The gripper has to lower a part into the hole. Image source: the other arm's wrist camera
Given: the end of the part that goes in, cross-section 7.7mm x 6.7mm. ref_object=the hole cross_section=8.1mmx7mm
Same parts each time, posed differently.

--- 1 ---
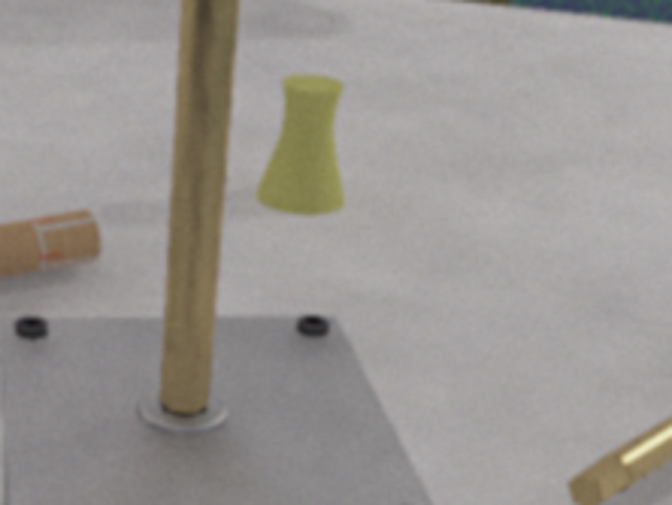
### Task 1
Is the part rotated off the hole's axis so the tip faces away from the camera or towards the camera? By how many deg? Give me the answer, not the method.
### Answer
0 degrees
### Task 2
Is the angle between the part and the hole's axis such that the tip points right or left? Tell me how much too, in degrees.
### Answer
0 degrees
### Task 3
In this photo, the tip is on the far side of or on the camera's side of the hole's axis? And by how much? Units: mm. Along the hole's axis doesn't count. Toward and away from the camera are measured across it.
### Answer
0.0 mm
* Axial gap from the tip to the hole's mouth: 0.2 mm

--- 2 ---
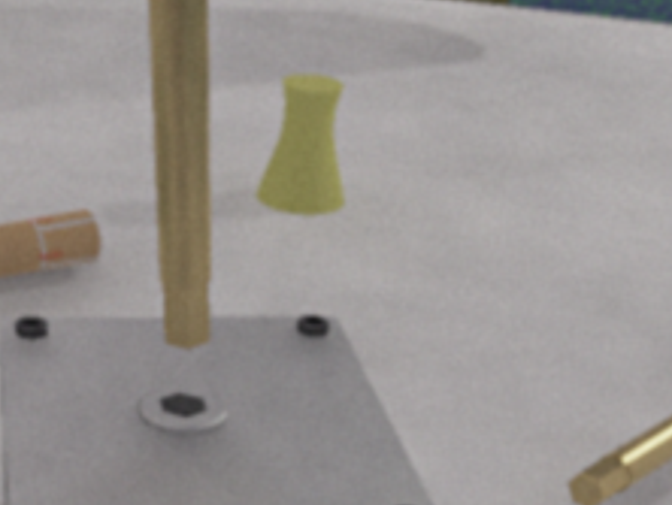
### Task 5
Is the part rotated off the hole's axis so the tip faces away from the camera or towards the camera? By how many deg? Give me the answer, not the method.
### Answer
Away, 4 degrees
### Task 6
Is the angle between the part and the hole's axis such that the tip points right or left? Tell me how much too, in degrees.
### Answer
Right, 5 degrees
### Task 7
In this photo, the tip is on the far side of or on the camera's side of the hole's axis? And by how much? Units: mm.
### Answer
Camera's side, 0.1 mm
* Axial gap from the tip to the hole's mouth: 11.3 mm

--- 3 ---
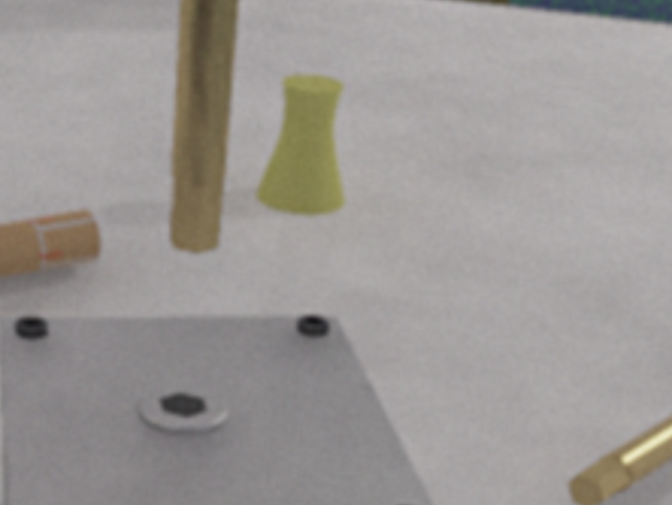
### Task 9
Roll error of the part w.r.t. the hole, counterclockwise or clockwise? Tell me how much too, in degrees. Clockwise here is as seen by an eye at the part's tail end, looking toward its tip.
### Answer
0 degrees
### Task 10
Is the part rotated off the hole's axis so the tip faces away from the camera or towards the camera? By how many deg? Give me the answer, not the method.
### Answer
0 degrees
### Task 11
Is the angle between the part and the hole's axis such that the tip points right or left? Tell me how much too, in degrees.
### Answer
0 degrees
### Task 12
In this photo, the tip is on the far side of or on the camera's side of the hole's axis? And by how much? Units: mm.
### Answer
0.0 mm
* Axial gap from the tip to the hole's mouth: 25.9 mm

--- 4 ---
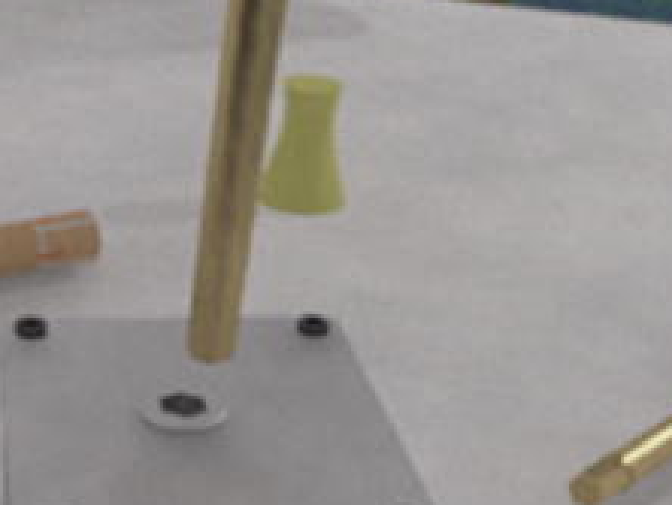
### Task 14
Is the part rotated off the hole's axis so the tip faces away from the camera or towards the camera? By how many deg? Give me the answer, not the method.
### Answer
Towards, 1 degree
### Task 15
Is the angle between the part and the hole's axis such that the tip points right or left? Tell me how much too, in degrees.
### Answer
Left, 3 degrees
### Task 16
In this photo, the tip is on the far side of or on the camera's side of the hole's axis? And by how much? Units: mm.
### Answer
Camera's side, 1.2 mm
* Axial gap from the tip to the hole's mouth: 9.5 mm

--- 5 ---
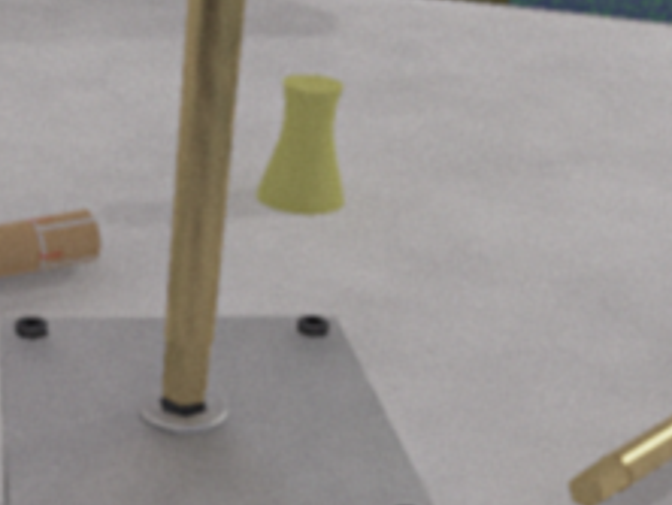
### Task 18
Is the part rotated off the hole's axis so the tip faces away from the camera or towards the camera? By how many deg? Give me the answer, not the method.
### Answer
0 degrees
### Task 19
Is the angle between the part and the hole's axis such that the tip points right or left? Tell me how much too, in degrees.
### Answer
Left, 1 degree
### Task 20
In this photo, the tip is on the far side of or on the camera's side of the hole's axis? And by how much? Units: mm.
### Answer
Far side, 1.4 mm
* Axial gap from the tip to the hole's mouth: 0.9 mm

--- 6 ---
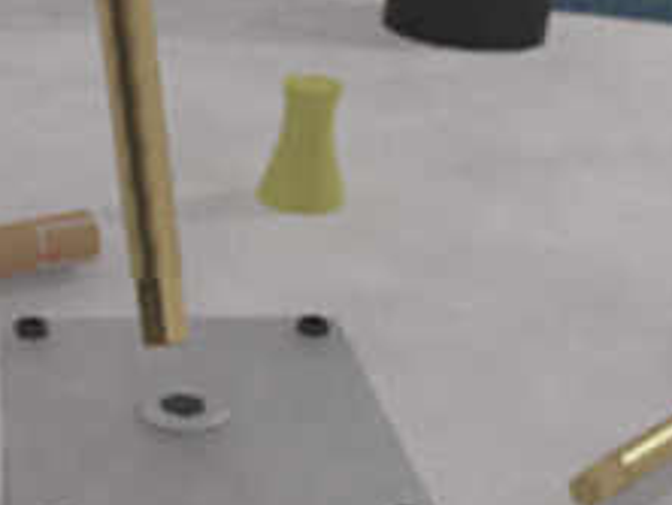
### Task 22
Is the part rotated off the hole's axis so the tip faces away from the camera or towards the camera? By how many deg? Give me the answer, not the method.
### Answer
Towards, 16 degrees
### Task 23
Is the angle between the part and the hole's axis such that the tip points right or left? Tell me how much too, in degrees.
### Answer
Right, 10 degrees
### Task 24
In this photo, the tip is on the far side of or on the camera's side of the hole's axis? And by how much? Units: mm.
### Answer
Camera's side, 0.8 mm
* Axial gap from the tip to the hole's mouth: 10.6 mm
